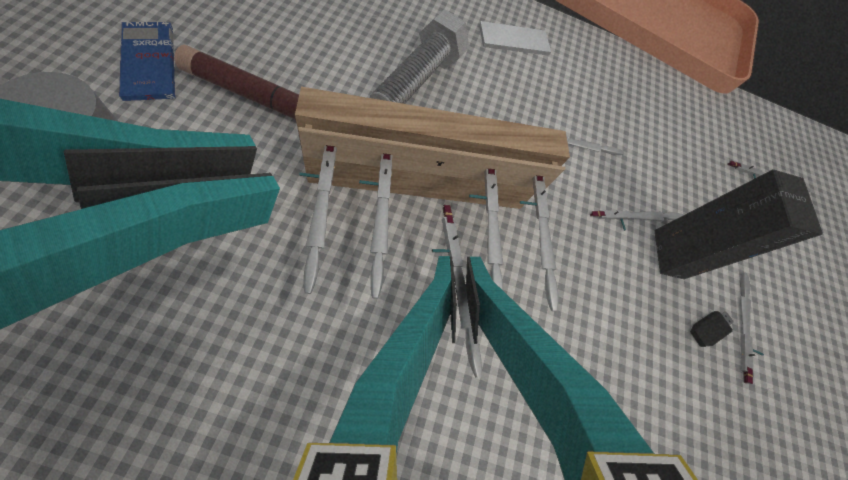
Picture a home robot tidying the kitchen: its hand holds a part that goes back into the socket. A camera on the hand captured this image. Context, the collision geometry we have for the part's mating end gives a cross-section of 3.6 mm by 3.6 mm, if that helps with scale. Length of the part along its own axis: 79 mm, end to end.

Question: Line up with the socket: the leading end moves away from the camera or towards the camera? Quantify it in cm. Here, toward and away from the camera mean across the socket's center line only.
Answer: Towards, 0.10 cm
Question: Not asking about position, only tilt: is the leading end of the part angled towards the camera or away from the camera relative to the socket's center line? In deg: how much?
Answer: Towards, 3°
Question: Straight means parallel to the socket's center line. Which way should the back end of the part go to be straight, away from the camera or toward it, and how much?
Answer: Toward the camera, 3 degrees.
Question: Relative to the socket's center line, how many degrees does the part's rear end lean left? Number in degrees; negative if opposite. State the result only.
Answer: -10
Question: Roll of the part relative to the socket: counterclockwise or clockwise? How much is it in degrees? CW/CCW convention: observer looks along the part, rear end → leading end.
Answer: Unclear from this view: somewhere between 54° clockwise and 3° counterclockwise. I'd look again from closer, or from another side.
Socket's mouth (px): (439, 163)
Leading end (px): (445, 206)
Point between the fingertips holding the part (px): (459, 272)
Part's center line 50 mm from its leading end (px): (465, 308)
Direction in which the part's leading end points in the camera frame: [-0.15, -0.93, 0.34]
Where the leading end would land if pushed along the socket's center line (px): (445, 164)
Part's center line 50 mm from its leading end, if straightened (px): (445, 308)
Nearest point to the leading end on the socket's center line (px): (439, 205)
